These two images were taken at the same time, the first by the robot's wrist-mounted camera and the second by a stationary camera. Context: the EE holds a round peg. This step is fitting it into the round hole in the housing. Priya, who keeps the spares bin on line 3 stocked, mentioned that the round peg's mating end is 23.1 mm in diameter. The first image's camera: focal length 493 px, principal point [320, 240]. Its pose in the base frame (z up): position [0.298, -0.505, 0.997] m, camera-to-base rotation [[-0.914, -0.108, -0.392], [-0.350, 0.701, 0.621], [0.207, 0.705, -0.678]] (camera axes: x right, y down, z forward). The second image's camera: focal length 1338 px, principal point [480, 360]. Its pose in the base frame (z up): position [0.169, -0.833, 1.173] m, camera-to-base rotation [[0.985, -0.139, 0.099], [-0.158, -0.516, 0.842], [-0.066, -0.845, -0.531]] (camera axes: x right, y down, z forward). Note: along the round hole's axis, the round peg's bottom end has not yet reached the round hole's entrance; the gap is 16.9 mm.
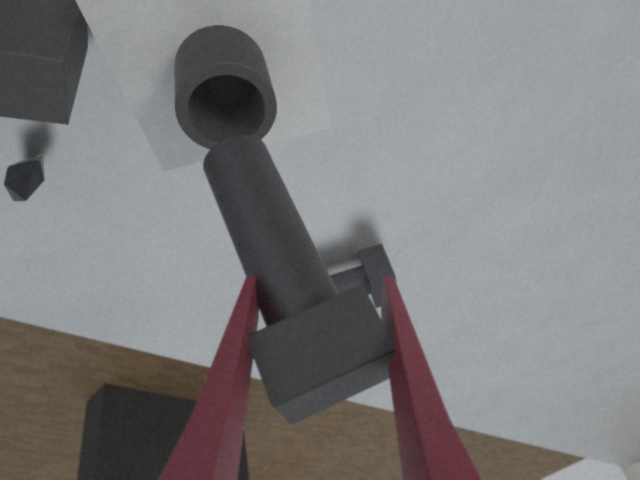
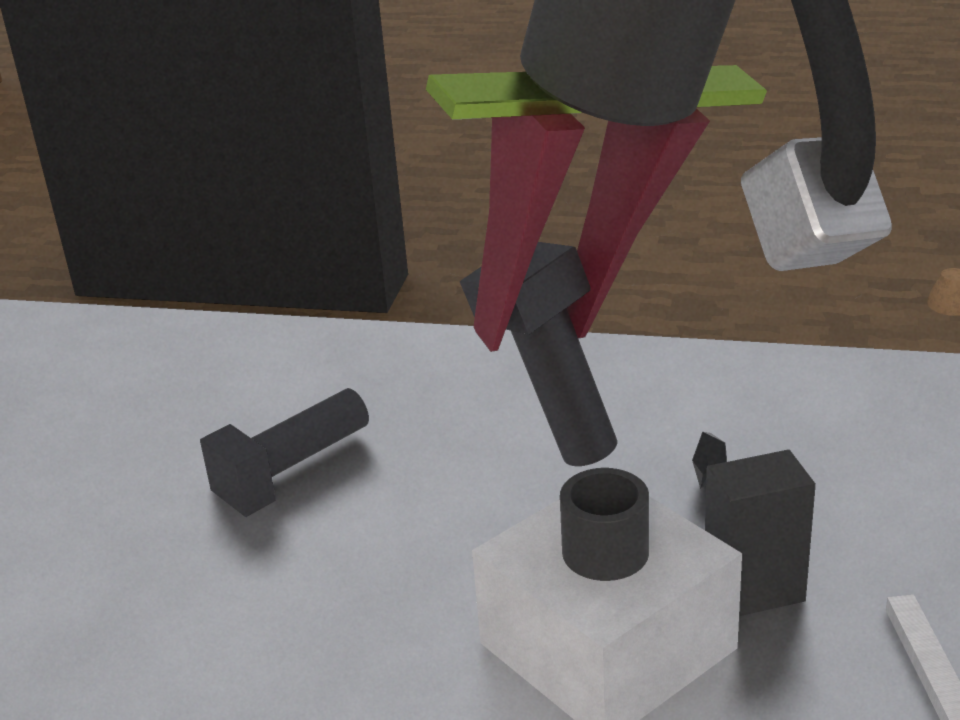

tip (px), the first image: [235, 159]
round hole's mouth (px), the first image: [227, 110]
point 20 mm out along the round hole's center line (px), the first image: [232, 142]
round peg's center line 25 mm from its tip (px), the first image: [260, 215]
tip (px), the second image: [590, 449]
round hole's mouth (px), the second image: [604, 493]
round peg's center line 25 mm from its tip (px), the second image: [569, 397]
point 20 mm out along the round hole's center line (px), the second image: [603, 453]
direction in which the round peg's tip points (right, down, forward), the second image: [0.36, 0.84, 0.42]
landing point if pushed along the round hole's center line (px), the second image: [590, 482]
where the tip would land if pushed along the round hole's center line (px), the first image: [231, 132]

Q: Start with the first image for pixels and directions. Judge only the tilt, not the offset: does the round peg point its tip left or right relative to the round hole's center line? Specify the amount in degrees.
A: 12° left

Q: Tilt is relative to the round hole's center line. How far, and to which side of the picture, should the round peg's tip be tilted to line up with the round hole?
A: 12° to the right

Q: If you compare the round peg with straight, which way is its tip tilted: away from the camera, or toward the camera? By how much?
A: Toward the camera, 13 degrees

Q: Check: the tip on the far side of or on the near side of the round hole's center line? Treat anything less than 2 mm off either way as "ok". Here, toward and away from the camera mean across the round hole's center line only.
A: far side

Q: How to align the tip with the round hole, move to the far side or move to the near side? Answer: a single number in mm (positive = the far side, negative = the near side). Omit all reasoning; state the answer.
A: -9.1
